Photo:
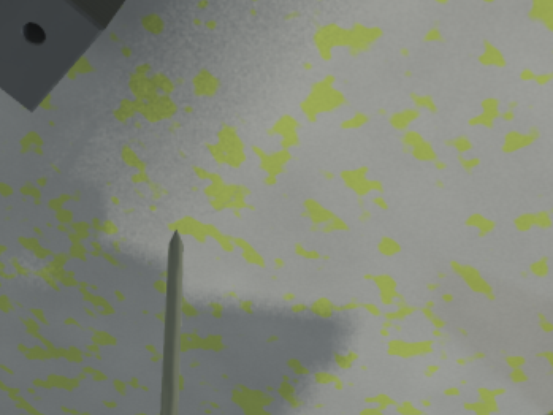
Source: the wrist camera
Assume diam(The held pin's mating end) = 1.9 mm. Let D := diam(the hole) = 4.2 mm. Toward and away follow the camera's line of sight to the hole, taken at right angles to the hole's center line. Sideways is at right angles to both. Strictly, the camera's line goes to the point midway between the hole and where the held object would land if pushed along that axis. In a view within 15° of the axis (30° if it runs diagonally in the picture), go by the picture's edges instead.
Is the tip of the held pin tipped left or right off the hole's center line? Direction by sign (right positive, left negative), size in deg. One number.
-14

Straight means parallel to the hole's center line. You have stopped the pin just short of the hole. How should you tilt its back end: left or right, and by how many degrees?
Left, 14°

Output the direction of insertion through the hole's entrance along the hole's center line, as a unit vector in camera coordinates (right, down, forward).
[0.29, -0.64, 0.71]

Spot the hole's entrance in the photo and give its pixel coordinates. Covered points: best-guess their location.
(33, 33)

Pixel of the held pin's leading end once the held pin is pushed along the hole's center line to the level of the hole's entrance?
(259, 57)

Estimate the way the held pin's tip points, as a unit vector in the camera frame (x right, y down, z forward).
[0.00, -0.65, 0.76]

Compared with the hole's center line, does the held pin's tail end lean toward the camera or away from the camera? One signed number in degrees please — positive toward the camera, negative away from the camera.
10

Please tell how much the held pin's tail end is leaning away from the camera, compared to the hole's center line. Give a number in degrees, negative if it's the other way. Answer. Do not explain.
-10

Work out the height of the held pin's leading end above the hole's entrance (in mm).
42 mm

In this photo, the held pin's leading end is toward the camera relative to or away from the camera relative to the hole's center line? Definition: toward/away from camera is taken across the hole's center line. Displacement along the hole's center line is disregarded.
Toward

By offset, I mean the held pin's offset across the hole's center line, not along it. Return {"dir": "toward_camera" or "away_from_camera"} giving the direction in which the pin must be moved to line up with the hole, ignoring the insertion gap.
{"dir": "away_from_camera"}
